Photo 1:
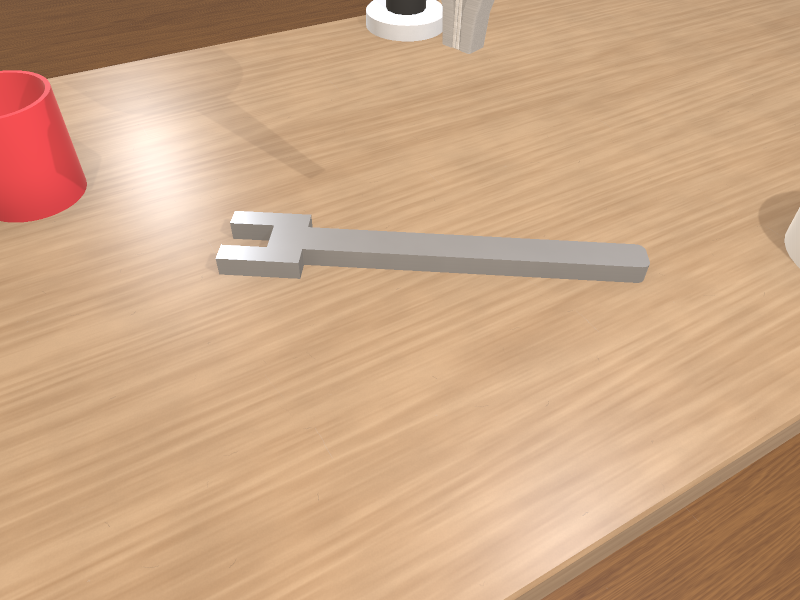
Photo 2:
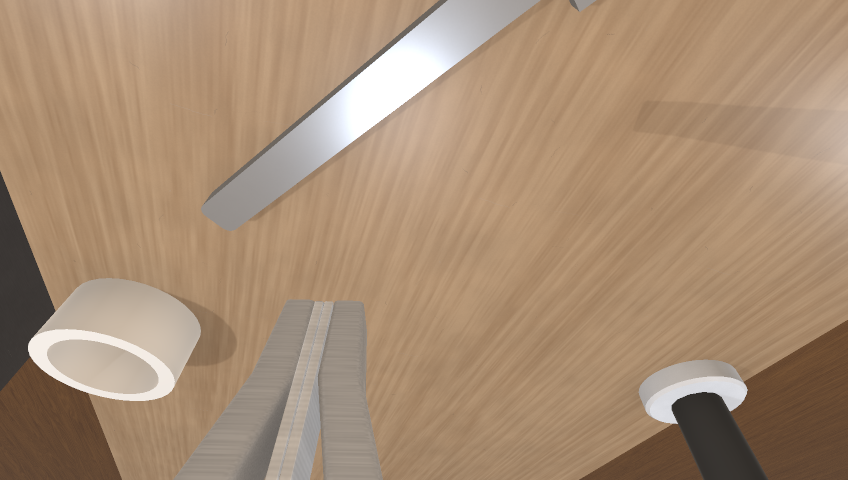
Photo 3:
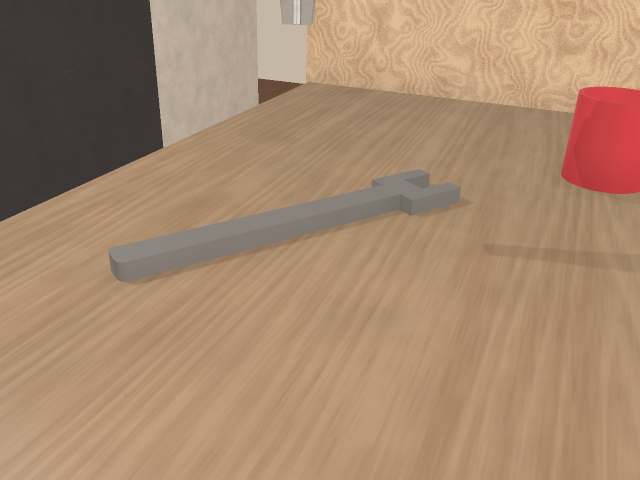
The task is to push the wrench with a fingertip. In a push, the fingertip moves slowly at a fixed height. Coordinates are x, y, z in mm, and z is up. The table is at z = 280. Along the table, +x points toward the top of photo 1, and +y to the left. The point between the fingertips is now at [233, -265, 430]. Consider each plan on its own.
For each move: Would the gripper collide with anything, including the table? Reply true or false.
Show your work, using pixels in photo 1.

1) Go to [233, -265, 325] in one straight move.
Path of the gripper's tip: [463, 45] to [449, 204]
Height above the table: 150 mm to 45 mm
Nothing is in the way.
Answer: false

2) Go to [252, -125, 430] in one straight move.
Path of the gripper's tip: [463, 45] to [210, 27]
Height above the table: 150 mm to 150 mm
Nothing is in the way.
Answer: false
